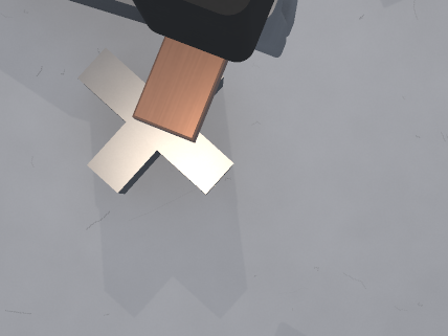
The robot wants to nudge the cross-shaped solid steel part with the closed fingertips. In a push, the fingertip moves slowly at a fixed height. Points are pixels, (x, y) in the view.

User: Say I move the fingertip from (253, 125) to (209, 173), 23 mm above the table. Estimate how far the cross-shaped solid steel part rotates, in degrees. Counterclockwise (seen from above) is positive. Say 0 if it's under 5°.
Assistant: -26
